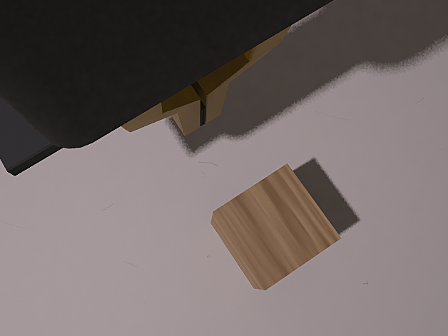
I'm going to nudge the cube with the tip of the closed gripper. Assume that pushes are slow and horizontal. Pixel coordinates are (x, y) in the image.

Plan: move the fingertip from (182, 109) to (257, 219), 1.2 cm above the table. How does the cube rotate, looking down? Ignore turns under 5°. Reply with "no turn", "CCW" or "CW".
no turn
